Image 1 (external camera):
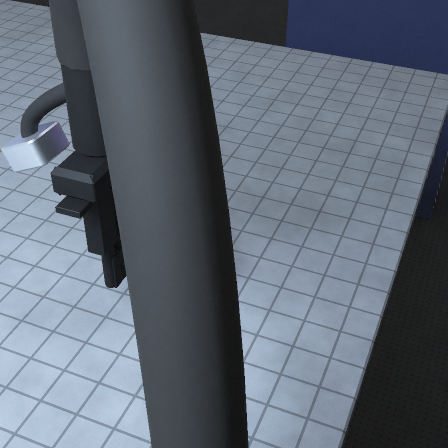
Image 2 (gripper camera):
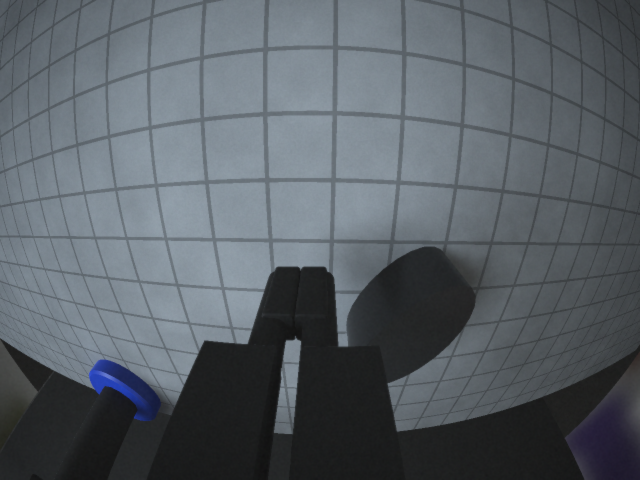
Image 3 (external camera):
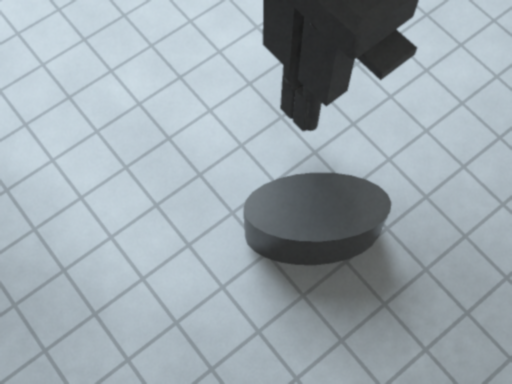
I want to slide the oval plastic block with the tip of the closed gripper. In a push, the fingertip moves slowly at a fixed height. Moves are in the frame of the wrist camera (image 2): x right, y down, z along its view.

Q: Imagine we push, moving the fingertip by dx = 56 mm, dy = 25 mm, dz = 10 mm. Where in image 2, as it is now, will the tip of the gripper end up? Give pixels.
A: (414, 321)

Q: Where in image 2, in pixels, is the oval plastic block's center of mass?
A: (402, 318)

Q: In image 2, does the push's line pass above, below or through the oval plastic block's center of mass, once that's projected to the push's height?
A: Above it

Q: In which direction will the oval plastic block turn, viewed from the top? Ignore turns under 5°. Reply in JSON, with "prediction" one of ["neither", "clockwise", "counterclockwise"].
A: {"prediction": "clockwise"}
